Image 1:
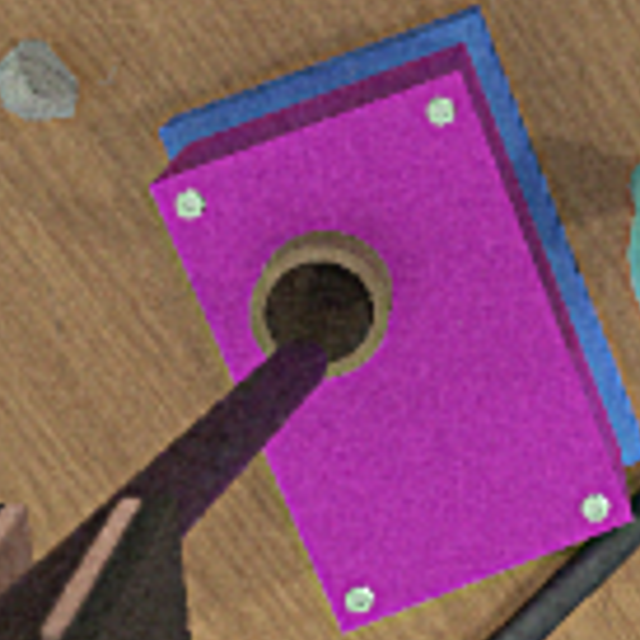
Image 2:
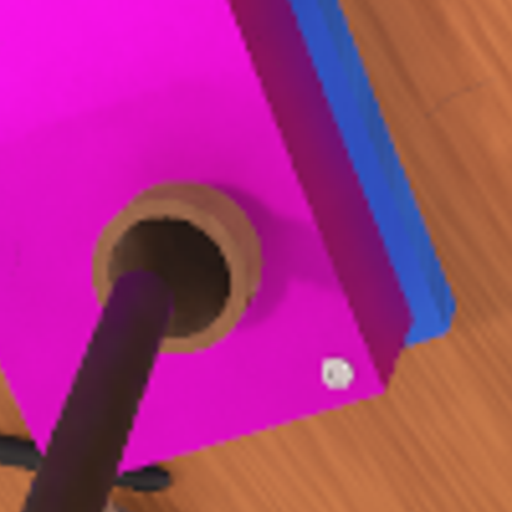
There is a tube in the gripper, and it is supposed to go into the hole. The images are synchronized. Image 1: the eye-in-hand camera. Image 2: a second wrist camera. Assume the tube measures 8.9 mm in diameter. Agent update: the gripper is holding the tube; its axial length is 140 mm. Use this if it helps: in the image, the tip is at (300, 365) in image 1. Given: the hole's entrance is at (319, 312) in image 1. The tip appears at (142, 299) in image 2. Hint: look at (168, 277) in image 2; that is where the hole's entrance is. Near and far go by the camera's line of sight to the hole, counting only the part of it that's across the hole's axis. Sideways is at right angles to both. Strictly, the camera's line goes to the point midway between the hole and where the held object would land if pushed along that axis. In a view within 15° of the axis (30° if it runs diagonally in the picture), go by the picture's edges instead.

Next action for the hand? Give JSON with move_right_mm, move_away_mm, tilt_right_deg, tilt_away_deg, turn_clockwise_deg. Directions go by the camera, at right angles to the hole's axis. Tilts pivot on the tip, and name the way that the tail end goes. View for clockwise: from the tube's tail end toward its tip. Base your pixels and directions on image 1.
{"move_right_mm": 0.0, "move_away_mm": -3.0, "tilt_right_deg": 7, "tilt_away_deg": 7, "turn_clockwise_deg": 0}
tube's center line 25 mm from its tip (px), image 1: (262, 403)
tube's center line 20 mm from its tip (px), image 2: (113, 376)
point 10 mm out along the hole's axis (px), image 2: (149, 301)
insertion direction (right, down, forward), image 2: [0.03, -0.29, 0.96]
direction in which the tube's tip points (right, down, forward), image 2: [-0.05, -0.43, 0.90]
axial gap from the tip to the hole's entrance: 16.8 mm
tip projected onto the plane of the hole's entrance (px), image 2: (174, 259)
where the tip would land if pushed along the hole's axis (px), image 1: (313, 328)
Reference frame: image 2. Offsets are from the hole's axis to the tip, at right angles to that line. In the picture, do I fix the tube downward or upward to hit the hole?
Fix it downward in the picture.
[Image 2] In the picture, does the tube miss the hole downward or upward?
It misses upward in the picture.
